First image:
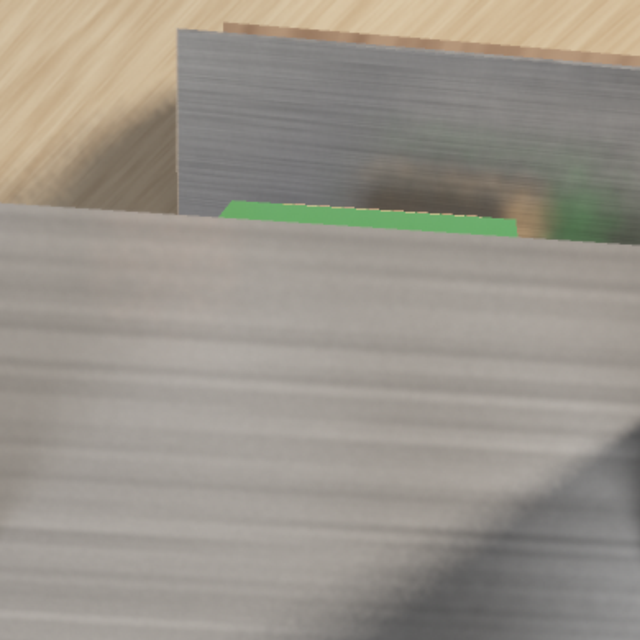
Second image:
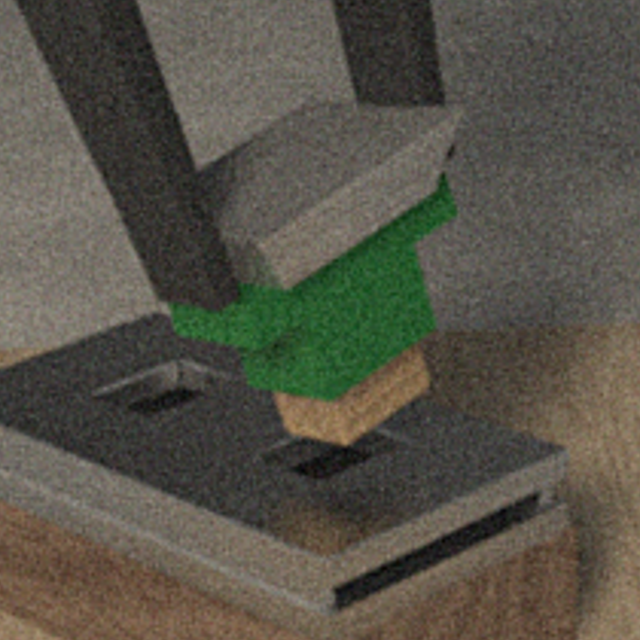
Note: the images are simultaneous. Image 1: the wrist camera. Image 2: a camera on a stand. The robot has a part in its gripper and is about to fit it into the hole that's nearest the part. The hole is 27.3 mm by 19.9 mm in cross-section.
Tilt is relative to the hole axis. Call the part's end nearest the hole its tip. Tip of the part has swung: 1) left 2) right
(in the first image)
1
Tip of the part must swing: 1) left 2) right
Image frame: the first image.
2
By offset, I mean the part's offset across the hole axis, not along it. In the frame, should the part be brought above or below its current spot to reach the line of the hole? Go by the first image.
Below
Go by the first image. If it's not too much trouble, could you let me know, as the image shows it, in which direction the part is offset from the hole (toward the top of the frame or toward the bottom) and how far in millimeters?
Toward the top of the frame, 9 mm
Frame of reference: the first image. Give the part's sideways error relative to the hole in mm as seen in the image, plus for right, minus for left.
+2 mm
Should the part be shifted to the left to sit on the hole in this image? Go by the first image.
Yes
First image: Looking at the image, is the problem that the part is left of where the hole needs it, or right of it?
It's right of it.
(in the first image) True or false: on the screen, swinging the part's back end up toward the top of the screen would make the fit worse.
False
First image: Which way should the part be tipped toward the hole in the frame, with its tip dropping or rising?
dropping
